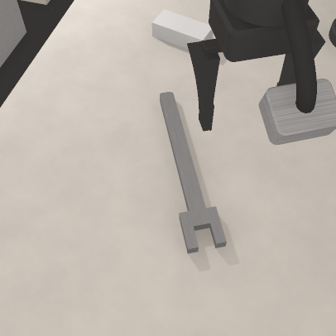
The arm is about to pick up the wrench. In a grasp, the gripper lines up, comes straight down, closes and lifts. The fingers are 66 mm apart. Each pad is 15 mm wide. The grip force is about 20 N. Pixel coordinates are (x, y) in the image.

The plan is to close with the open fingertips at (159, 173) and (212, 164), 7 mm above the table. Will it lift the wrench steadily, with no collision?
Yes.
